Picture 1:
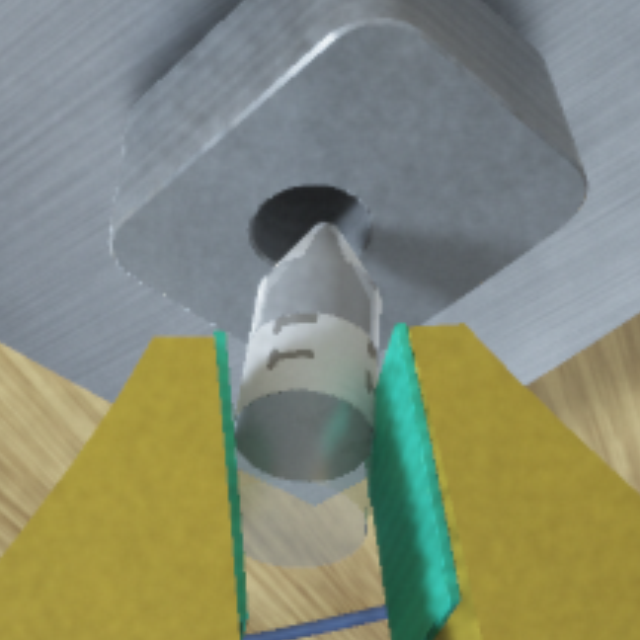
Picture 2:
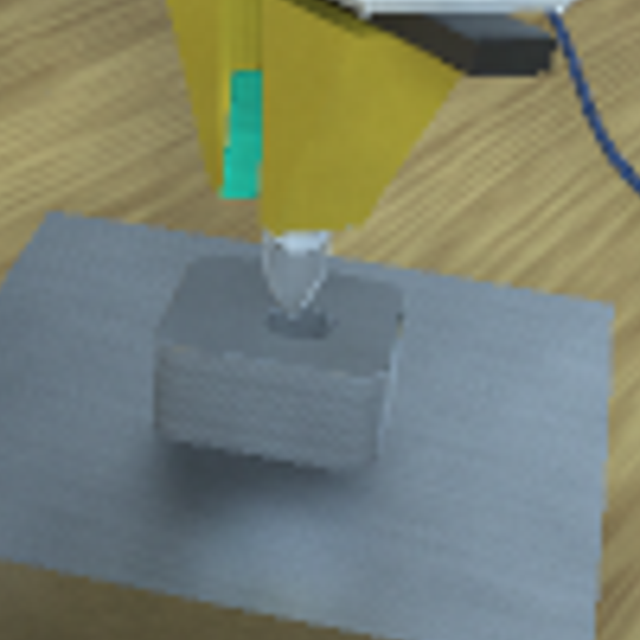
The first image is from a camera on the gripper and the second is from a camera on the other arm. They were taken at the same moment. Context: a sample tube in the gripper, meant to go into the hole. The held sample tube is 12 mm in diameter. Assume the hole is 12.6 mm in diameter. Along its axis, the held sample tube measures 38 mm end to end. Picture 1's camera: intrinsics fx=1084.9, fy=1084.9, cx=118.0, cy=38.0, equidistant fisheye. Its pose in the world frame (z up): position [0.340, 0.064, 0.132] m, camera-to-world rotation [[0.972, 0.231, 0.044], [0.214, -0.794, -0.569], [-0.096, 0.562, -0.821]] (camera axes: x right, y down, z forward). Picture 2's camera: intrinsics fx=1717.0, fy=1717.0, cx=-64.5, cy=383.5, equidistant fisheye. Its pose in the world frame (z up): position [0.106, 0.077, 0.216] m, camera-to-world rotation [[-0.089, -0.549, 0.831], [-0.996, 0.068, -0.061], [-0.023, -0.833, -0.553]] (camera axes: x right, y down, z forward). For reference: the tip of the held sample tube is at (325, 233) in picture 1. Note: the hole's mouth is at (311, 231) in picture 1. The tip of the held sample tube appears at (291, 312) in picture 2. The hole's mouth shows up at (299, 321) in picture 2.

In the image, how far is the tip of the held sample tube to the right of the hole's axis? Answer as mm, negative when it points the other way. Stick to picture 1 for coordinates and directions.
2
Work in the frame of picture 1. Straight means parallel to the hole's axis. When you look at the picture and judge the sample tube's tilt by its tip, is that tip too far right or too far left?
The tip is too far right.
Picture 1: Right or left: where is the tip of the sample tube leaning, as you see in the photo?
right
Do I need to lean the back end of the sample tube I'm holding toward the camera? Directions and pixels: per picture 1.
No.
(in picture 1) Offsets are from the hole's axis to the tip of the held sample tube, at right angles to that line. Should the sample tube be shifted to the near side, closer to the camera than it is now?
No
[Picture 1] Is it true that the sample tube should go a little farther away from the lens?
Yes
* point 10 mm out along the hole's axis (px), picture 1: (314, 301)
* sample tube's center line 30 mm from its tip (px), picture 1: (300, 453)
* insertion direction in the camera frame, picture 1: [0.10, -0.56, 0.82]
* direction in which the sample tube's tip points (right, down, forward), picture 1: [0.22, -0.47, 0.86]
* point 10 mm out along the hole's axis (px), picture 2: (304, 275)
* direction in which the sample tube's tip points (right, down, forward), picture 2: [0.08, 0.74, 0.67]
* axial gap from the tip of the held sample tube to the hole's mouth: 1 mm
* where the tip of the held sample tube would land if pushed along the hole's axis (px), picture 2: (290, 319)
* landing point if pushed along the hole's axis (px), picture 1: (325, 224)
